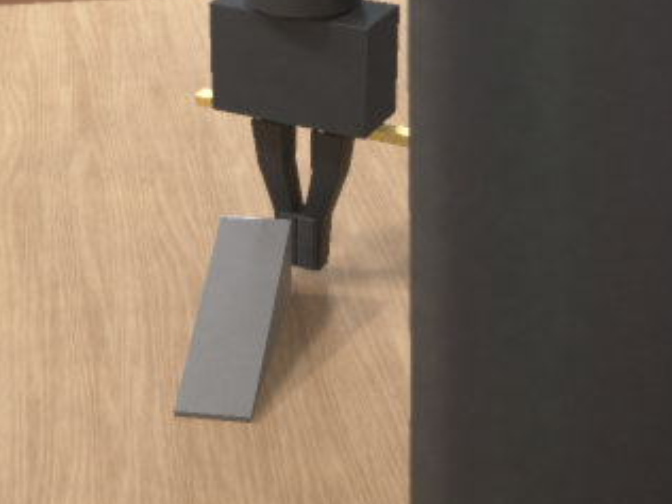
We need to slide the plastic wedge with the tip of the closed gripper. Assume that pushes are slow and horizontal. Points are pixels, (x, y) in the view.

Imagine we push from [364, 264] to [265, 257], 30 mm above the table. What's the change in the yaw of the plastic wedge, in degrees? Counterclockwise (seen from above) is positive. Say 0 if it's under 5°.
19
